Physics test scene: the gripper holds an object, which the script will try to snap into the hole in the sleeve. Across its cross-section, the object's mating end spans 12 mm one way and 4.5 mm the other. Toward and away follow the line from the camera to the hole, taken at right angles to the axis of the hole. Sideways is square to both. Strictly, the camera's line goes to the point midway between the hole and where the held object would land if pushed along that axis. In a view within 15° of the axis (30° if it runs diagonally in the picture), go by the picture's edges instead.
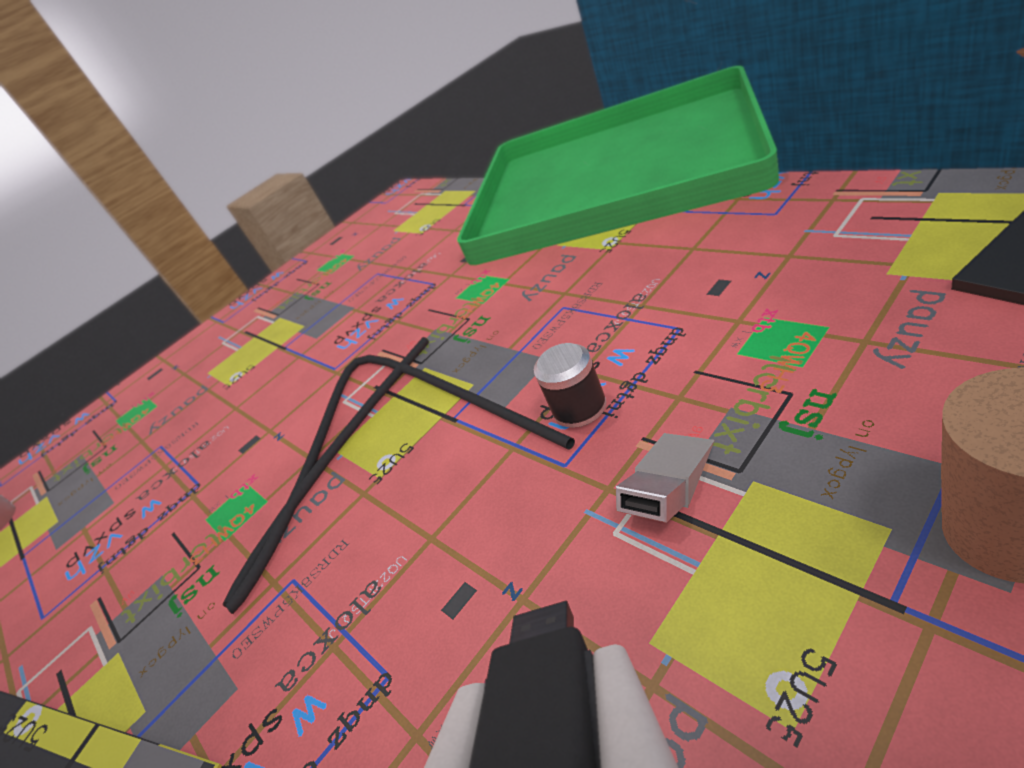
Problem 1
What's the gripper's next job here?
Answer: Swing the object's rear end 23° up in the image and 21° farther from the camera, pivoting on its leading end. Roll it 19° clockwise, as seen from its rear end. Move the object 5 mm up in the image. Then guide it straight in.

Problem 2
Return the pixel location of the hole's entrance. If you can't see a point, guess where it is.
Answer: (639, 504)

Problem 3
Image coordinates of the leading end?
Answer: (543, 616)

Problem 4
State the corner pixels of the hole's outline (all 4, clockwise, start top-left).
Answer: (620, 492), (660, 500), (660, 516), (620, 507)

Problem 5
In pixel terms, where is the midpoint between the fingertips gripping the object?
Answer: (545, 680)

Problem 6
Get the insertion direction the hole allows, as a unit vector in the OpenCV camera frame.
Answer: [0.59, -0.19, 0.78]

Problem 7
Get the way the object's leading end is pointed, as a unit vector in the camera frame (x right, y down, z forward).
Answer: [0.10, -0.22, 0.97]

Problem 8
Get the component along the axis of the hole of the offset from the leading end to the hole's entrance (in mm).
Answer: 56 mm

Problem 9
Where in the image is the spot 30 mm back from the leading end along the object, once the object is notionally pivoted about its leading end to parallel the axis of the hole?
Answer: (446, 703)

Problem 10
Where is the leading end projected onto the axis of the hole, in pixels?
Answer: (527, 596)

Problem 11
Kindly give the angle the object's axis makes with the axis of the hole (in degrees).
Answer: 31°
